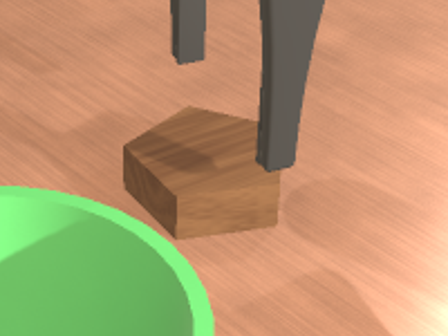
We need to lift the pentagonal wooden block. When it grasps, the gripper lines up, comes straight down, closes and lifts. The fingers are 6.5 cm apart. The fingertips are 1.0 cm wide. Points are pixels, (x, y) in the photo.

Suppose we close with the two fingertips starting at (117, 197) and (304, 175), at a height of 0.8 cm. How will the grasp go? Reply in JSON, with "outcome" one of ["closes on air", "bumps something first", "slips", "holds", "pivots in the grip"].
{"outcome": "holds"}
